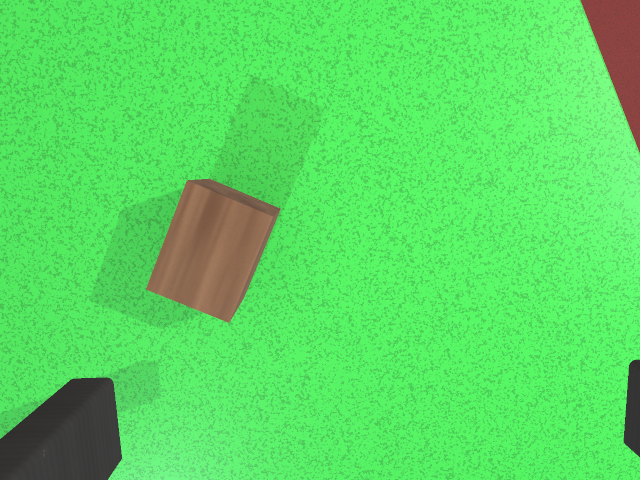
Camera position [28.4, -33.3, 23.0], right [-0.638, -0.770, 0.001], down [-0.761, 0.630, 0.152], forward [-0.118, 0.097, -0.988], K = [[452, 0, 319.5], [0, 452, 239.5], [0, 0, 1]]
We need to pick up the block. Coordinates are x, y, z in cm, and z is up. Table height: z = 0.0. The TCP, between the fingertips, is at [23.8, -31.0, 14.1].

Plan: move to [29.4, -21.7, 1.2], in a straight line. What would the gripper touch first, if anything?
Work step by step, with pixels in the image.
Path of the gripper's tip: [371, 411] to [127, 304]
Height above the table: 14.1 cm to 1.2 cm
After 15.7 cm, a finger hits the block at [239, 297].
Answer: The block
